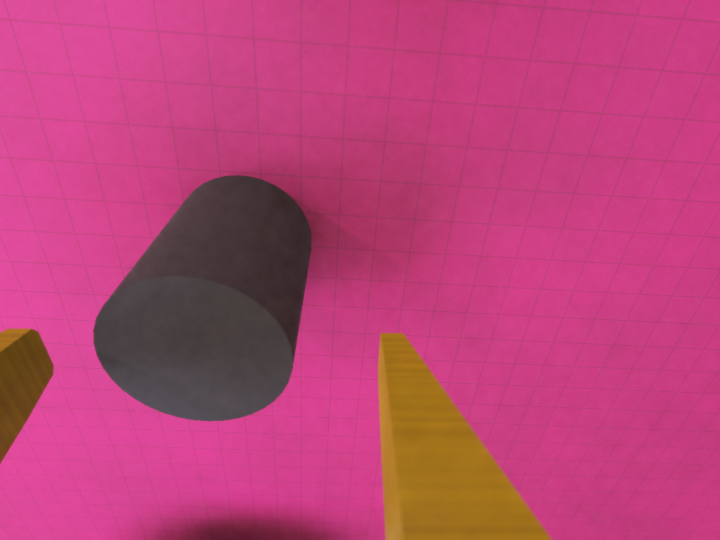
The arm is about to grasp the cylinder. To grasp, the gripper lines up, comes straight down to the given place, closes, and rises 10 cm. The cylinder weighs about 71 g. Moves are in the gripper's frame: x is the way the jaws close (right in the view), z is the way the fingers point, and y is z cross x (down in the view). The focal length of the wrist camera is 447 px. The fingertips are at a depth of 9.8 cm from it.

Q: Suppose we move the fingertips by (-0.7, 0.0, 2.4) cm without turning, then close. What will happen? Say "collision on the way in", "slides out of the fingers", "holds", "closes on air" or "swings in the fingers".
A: holds
